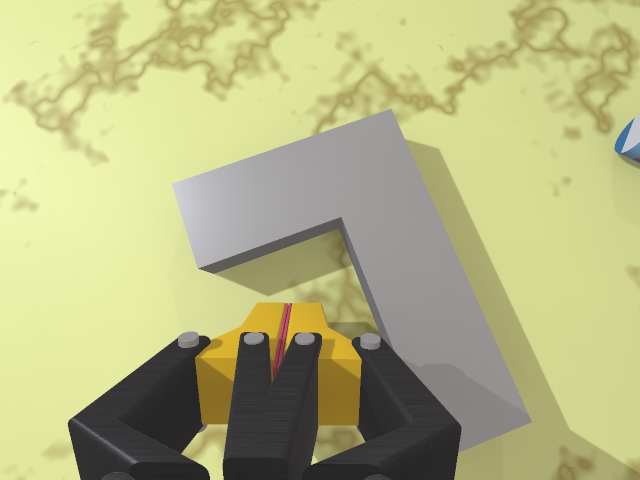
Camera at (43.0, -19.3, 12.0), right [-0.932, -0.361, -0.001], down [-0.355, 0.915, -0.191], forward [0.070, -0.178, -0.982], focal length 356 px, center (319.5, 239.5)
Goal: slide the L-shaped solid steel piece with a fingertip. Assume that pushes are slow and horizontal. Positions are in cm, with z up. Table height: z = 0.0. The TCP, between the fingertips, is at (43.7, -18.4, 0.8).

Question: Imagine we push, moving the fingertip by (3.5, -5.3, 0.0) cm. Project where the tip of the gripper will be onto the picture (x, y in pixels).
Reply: (252, 141)

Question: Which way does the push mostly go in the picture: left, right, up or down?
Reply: up

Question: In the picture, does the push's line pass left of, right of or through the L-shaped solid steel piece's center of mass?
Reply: Left of it

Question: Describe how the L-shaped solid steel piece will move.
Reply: It slides, and turns clockwise by about 30° (seen from above).

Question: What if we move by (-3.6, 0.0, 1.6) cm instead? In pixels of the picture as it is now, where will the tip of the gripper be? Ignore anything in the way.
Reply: (414, 385)

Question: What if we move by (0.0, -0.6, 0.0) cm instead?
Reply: (297, 310)

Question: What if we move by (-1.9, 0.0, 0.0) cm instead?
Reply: (349, 353)

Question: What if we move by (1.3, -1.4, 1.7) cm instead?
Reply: (260, 266)
